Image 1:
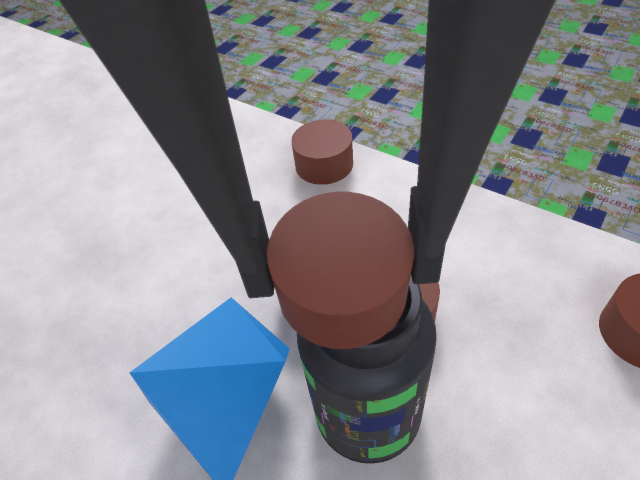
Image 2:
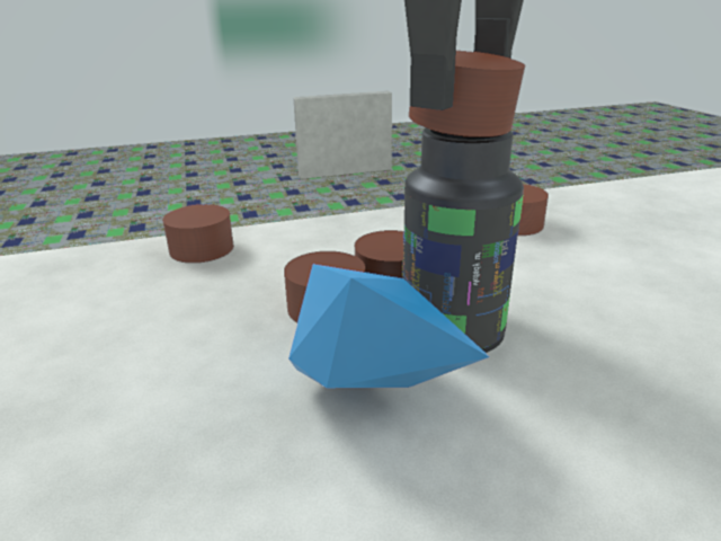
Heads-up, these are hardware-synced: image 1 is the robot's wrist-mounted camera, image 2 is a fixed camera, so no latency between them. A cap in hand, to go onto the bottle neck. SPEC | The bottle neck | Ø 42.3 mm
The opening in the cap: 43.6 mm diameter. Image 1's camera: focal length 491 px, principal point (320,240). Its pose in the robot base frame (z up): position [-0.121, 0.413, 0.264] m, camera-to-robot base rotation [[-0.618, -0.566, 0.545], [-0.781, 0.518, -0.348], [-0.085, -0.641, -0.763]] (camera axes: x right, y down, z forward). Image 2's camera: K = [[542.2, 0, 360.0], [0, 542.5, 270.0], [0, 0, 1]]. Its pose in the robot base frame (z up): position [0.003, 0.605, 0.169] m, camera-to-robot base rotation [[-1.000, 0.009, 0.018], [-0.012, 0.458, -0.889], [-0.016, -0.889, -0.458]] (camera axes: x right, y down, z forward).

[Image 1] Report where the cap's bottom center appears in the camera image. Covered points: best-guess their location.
(342,288)
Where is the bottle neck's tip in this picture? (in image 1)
(364,295)
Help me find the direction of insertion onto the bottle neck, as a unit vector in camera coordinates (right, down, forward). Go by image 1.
[0.09, 0.64, 0.76]
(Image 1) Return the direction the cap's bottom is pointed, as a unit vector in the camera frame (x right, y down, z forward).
[0.07, 0.56, 0.83]
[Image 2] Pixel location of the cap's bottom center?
(459,121)
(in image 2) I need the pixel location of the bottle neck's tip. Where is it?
(467,130)
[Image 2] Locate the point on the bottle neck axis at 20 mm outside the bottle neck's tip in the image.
(470,86)
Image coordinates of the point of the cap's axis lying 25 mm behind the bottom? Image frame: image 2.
(469,63)
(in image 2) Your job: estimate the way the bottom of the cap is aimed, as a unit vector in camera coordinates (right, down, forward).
[-0.08, 0.86, 0.50]
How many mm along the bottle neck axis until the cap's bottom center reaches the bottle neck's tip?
5.7 mm
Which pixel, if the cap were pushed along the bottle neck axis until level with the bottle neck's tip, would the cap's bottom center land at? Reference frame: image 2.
(458,133)
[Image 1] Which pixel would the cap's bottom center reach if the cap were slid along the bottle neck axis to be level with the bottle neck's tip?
(343,296)
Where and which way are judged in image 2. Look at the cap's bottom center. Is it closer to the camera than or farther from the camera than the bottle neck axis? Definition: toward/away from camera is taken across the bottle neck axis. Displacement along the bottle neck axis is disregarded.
Closer
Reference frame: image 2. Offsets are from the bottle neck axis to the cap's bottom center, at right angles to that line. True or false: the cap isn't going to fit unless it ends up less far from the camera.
False
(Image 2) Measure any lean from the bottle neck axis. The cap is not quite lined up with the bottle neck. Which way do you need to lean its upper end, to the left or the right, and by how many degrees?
To the left, 6°
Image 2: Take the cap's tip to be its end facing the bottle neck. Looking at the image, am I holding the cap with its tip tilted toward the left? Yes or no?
Yes
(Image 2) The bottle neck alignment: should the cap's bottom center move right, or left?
Right
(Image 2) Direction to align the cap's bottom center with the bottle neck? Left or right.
Right
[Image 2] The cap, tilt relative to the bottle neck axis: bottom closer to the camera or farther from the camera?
Farther
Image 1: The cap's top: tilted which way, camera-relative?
Toward the camera.
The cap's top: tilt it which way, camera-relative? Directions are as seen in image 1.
Away from the camera.
